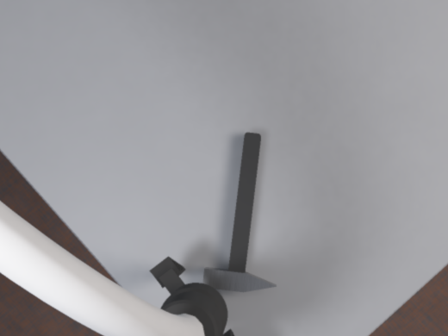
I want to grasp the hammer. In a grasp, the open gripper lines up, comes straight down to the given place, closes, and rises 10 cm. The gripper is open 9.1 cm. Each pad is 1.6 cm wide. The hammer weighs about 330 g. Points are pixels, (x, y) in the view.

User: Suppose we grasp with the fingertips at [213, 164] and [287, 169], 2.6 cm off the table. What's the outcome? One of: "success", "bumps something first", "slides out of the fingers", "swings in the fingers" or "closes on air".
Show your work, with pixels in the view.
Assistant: Way in: clear.
Between the pads: nothing. They close 0.9 cm short of it.
Answer: closes on air
